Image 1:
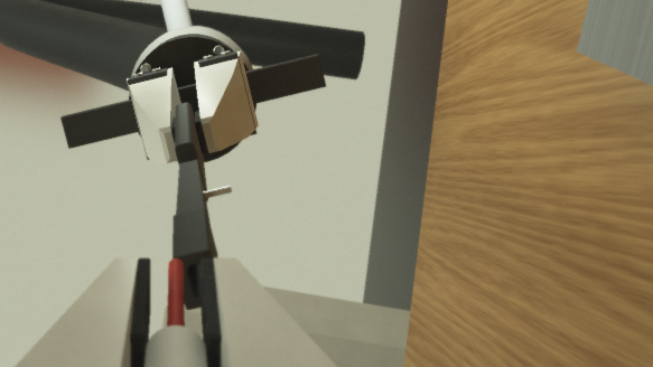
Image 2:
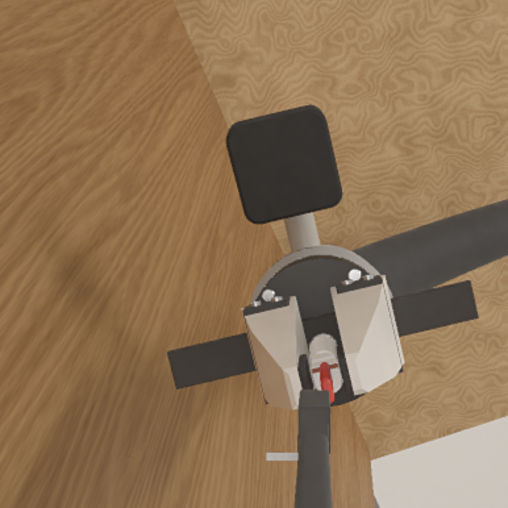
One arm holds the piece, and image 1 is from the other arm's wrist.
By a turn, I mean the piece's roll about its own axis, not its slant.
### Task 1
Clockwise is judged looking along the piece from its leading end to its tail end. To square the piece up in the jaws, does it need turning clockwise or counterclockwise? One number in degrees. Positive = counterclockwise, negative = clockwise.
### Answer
0

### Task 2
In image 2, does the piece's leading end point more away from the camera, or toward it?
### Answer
Away

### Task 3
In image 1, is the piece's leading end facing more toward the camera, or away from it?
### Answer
Toward
